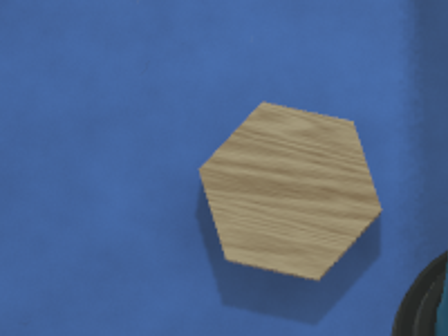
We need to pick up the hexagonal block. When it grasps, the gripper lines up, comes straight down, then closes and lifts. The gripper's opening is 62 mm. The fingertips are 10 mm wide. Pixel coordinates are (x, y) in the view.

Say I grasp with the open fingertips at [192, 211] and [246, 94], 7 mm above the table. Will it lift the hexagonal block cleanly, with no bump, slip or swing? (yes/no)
no
